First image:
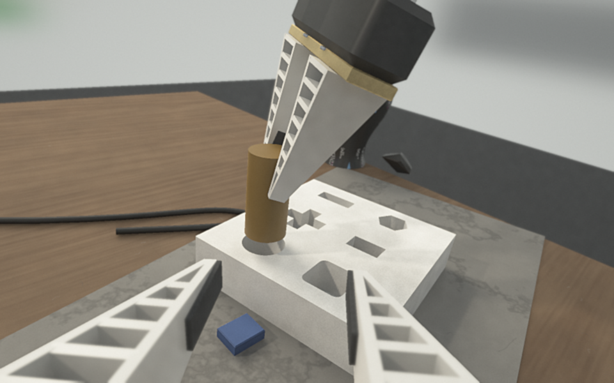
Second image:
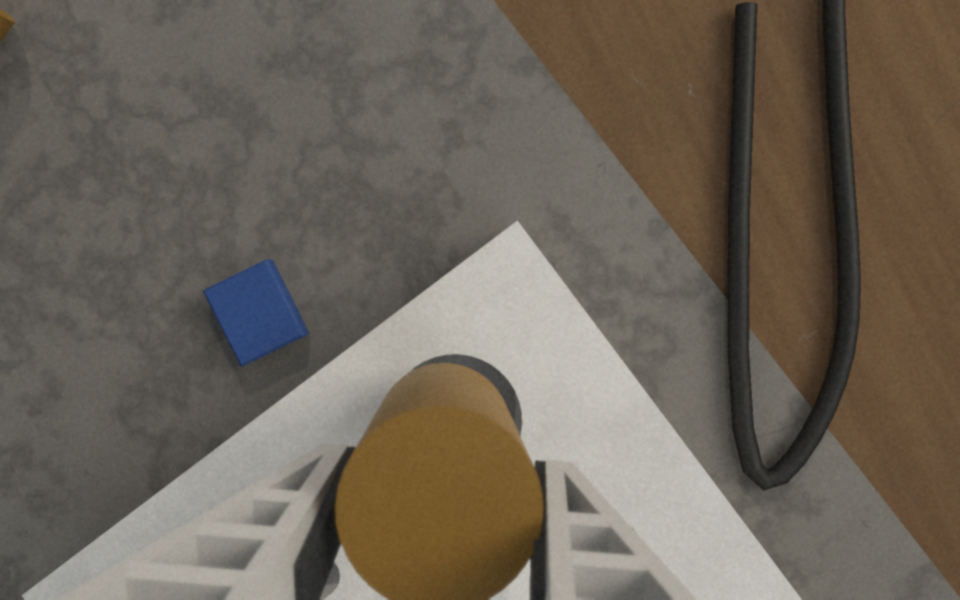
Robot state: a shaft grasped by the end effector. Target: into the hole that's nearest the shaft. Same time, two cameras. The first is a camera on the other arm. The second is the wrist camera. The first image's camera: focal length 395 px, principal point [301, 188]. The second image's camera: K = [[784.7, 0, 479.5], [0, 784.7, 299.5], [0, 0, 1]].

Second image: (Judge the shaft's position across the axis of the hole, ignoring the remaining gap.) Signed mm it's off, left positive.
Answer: 2.0 mm
